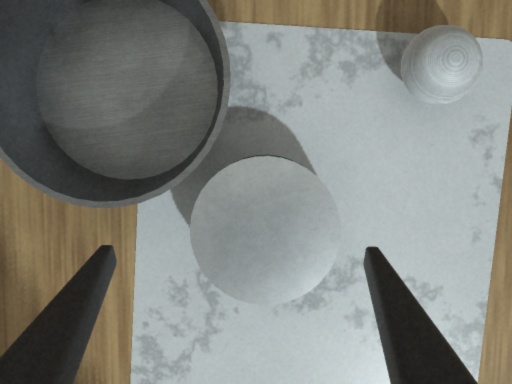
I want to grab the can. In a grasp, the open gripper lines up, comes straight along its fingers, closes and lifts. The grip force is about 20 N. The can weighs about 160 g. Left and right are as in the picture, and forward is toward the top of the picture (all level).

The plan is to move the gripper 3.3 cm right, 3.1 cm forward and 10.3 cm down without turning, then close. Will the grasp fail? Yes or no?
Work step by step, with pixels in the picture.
Open fingertips: (229, 159) and (387, 159)
Their height above the table: 2.6 cm
Way in: a finger hits the can at (226, 177).
Answer: Yes

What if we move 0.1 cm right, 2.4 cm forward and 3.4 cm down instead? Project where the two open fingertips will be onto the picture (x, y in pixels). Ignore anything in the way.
(141, 180) and (351, 181)

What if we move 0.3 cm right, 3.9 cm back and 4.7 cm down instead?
(155, 311) and (347, 313)

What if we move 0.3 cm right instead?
(124, 253) and (373, 255)

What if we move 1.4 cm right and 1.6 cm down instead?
(164, 244) and (392, 245)

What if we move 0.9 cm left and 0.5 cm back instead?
(90, 267) and (338, 269)

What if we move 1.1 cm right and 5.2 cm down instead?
(174, 228) and (366, 229)

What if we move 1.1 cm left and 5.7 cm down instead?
(129, 225) and (316, 226)
